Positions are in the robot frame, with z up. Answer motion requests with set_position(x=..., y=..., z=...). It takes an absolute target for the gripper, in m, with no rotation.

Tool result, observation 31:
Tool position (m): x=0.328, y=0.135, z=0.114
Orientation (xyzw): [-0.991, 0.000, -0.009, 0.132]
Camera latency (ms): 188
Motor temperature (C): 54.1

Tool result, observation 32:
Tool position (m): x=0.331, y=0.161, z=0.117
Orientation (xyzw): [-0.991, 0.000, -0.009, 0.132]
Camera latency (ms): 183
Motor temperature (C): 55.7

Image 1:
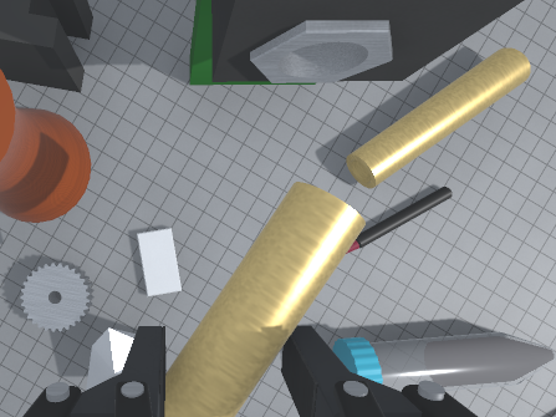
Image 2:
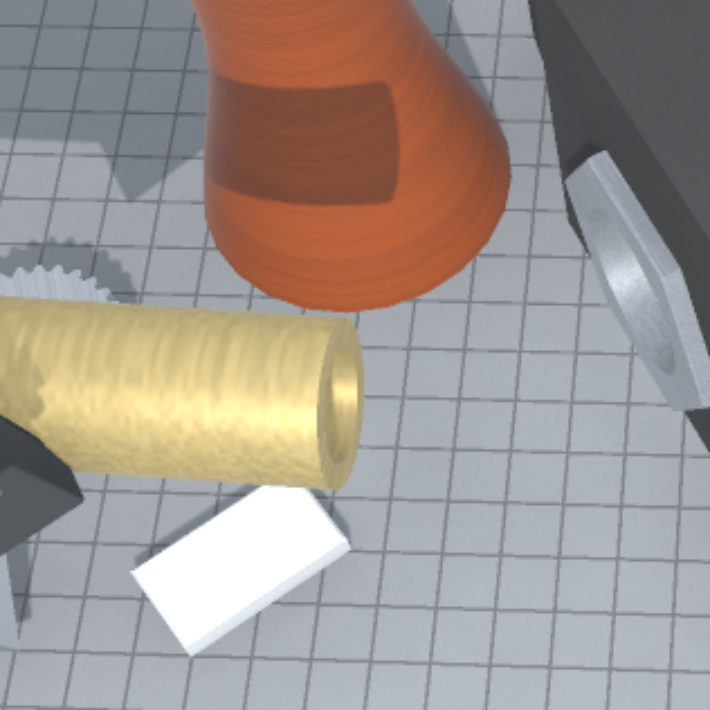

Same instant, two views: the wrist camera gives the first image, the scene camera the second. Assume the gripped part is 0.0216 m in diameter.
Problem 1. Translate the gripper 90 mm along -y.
set_position(x=0.331, y=0.071, z=0.117)
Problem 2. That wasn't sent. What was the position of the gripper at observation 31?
x=0.328, y=0.135, z=0.114
